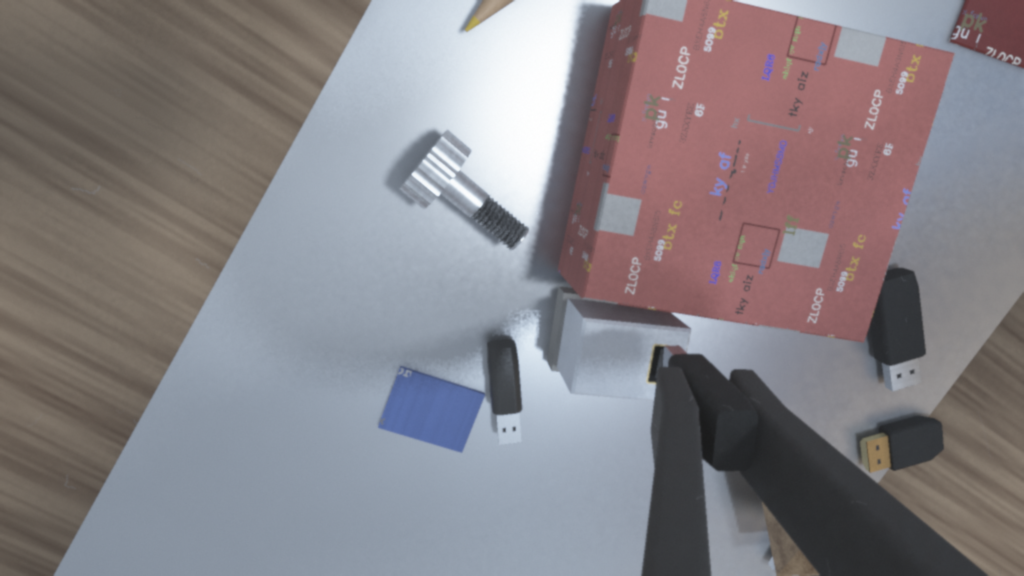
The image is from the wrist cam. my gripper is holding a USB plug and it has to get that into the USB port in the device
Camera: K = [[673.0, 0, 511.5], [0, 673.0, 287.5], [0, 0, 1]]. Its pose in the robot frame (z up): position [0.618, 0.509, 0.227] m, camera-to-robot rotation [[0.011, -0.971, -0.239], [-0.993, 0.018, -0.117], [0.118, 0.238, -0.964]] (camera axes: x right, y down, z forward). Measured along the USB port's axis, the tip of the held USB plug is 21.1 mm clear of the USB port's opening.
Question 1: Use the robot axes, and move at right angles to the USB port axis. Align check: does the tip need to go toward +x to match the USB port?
No
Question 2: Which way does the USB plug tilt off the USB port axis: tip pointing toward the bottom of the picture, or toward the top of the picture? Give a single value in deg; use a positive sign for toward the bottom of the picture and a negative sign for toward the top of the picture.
-1
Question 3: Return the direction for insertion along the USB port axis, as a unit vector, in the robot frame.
[0.00, 0.00, -1.00]
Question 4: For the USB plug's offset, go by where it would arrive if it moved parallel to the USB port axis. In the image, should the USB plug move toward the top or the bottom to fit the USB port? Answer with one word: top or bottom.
bottom
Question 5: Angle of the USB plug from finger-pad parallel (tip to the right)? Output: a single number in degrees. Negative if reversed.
-6
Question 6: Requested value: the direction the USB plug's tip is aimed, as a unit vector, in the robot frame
[0.01, -0.04, -1.00]
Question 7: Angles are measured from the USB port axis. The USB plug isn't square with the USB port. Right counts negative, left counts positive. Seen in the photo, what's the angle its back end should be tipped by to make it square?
-2°
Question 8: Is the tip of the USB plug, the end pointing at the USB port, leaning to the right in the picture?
Yes
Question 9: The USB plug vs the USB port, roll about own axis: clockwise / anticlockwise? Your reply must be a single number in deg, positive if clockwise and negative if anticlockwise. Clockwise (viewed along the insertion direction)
-7
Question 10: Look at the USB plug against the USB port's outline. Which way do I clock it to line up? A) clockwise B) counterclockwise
A
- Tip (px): (670, 365)
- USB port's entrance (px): (658, 364)
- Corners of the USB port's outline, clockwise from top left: (654, 345), (669, 346), (661, 383), (647, 382)
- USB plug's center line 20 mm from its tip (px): (694, 394)
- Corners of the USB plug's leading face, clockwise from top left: (664, 345), (680, 344), (676, 385), (660, 385)
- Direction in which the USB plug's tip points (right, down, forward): [-0.08, -0.25, 0.96]
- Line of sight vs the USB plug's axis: 28°
